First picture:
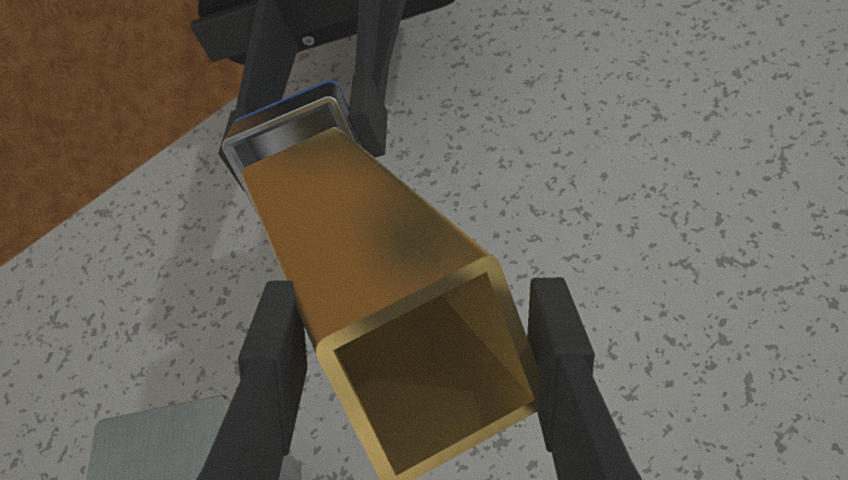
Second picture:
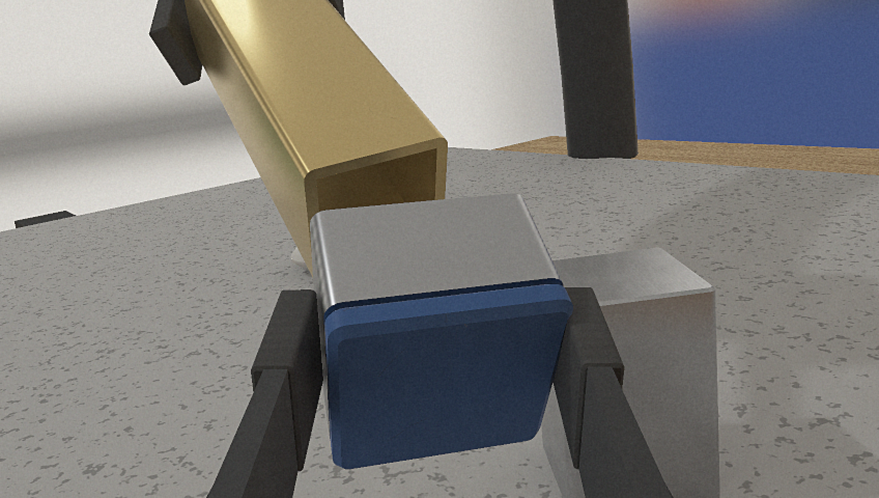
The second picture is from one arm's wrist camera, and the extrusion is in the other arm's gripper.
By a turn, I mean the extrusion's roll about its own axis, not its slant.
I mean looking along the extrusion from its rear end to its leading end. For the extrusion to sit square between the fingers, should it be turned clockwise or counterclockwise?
clockwise

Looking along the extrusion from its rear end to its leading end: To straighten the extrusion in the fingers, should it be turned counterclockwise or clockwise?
clockwise

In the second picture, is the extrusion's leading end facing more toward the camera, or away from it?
toward

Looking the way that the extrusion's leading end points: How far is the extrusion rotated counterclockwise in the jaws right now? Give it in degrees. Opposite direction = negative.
21

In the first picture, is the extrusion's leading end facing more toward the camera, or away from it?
away
